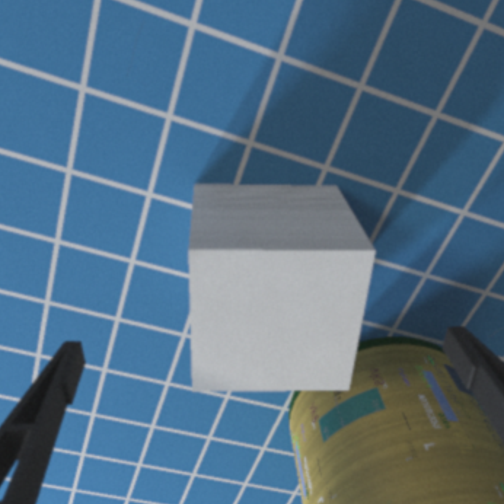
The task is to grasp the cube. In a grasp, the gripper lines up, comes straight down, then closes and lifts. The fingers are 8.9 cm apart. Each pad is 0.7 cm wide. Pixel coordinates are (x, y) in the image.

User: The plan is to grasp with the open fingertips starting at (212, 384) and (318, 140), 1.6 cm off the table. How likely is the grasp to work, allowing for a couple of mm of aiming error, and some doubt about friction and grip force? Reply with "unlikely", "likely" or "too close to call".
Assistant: likely
